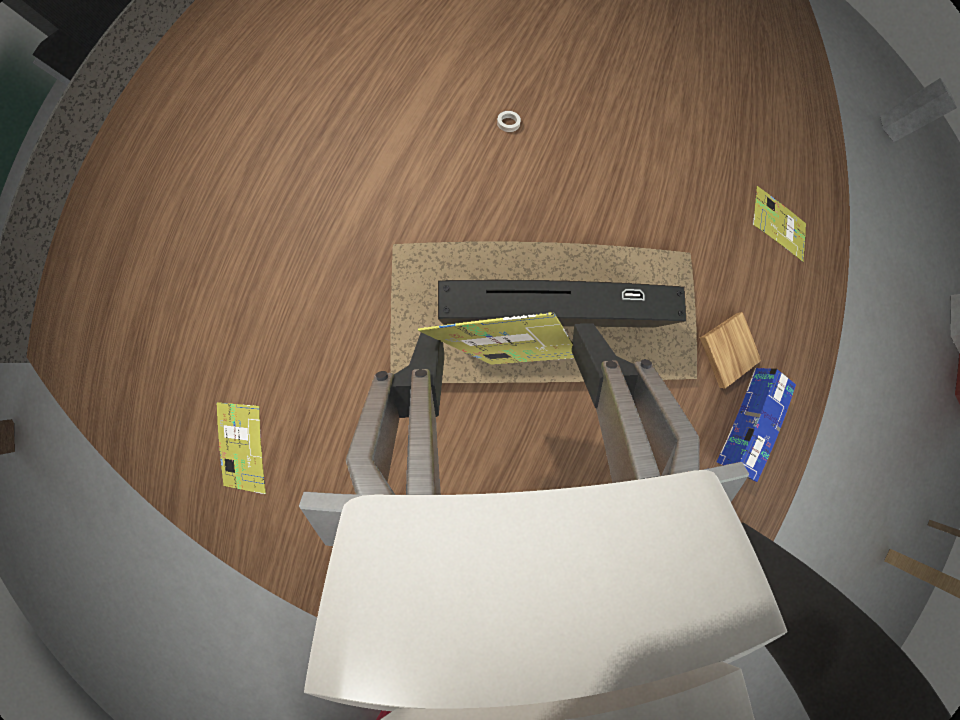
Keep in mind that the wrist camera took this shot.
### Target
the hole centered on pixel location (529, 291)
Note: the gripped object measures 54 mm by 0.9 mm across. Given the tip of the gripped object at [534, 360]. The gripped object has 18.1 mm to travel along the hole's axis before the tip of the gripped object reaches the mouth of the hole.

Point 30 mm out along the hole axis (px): [536, 281]
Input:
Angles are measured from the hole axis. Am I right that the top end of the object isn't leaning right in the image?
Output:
Yes
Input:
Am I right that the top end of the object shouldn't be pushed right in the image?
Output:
No
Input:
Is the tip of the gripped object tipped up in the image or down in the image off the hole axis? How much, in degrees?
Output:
9.4° down
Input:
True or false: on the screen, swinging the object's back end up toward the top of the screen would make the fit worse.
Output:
True
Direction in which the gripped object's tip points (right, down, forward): [0.37, 0.17, 0.91]
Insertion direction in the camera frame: [0.01, 0.01, 1.00]
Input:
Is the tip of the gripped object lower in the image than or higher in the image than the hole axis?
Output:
Lower
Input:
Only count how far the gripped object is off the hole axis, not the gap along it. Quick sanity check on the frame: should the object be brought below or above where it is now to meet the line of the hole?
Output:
Above
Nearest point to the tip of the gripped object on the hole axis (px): [533, 286]
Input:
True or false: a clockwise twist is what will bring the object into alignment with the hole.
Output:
True
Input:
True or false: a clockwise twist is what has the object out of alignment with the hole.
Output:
False
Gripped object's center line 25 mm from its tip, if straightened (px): [541, 360]
